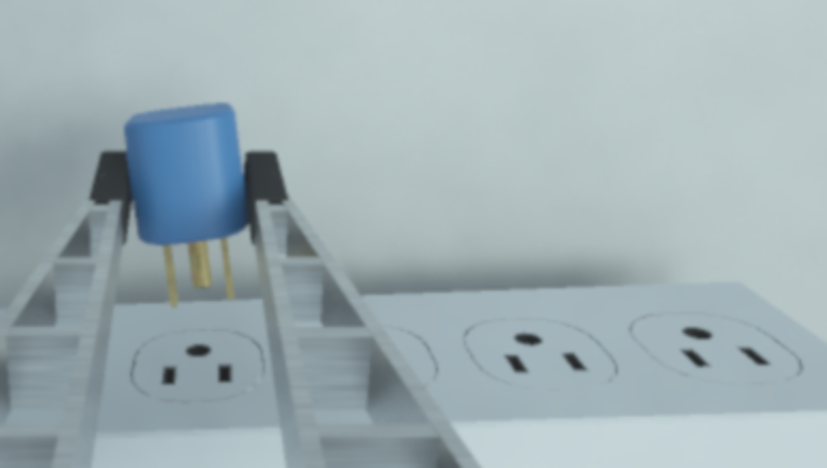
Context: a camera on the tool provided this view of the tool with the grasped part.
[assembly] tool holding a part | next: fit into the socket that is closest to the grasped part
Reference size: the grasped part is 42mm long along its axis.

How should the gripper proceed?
Swing the part's rear end 4 deg to the right and 8 deg toward the viewer, pivoting on its tip. Shift the part 2.1 mm to the left. Then push it straight in.
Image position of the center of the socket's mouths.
(197, 362)
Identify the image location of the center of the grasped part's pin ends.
(202, 293)
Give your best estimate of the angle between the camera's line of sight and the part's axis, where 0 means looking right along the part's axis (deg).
74
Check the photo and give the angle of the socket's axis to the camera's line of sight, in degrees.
61
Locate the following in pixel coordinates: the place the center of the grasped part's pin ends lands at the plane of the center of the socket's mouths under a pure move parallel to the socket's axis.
(206, 362)
